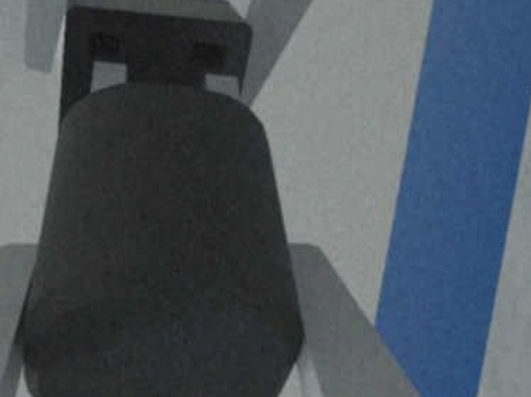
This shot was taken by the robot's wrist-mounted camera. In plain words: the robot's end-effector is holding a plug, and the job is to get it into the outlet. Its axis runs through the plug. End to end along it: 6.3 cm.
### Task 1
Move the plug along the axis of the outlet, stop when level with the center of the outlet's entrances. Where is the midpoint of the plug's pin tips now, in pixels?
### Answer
[154, 101]
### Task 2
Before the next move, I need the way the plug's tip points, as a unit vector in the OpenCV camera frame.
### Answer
[0.01, -0.69, 0.72]
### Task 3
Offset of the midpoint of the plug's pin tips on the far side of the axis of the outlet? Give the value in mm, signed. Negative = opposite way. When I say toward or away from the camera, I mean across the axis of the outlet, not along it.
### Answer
2.0
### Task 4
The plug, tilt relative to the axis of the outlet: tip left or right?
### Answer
Right
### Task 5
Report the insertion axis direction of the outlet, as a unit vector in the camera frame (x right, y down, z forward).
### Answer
[-0.08, -0.49, 0.87]
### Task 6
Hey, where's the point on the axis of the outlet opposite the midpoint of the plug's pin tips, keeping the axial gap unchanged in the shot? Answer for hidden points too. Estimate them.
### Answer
[155, 106]
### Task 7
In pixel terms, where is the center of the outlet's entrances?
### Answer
[152, 93]
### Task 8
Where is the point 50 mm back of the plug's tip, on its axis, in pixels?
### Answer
[158, 307]
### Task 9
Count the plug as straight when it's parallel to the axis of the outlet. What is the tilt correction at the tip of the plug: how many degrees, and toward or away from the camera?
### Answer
13.1° away from the camera
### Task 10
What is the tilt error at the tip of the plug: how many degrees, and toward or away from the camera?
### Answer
13.1° toward the camera
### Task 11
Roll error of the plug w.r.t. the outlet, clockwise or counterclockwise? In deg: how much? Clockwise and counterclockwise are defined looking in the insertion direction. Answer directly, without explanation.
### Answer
Counterclockwise, 0.6°
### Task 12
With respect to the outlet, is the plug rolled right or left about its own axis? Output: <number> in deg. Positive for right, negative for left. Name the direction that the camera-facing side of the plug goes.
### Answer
-0.6
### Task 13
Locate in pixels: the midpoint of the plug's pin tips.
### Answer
[158, 114]
